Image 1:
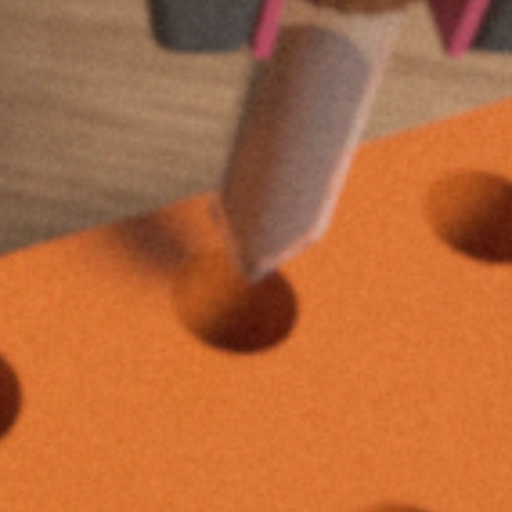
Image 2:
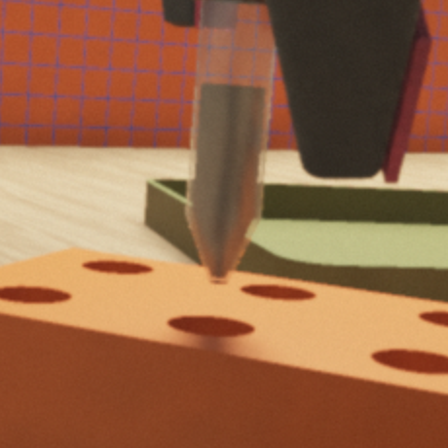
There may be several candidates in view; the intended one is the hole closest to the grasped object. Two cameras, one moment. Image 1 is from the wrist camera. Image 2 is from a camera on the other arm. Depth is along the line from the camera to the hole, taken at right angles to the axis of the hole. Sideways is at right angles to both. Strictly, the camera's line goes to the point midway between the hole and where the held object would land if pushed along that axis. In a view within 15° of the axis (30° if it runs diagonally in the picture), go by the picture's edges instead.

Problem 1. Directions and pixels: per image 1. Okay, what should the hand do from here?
It's lined up and straight, so guide it straight in.
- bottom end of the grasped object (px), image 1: (247, 269)
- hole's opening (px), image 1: (234, 300)
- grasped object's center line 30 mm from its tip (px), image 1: (321, 36)
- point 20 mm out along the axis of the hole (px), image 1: (276, 165)
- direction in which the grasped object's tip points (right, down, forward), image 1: [-0.02, 0.65, 0.76]
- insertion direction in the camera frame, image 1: [-0.02, 0.65, 0.76]
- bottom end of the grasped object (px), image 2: (217, 282)
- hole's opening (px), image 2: (210, 325)
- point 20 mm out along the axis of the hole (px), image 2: (222, 183)
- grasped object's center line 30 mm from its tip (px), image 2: (235, 64)
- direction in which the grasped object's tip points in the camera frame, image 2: [-0.07, 0.98, 0.18]
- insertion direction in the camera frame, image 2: [-0.07, 0.98, 0.18]
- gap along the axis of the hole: 6 mm
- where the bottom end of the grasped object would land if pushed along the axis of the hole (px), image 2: (214, 325)
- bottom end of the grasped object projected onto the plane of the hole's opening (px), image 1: (235, 307)
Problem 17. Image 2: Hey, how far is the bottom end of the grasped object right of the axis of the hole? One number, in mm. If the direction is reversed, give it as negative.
0
